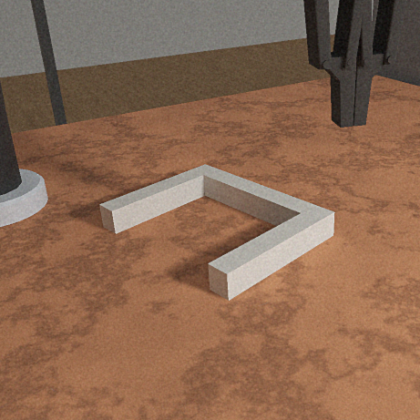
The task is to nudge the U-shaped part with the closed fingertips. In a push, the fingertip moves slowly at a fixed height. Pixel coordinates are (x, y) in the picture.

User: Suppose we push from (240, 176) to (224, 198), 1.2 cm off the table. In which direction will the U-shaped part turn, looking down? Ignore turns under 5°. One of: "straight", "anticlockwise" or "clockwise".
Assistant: anticlockwise
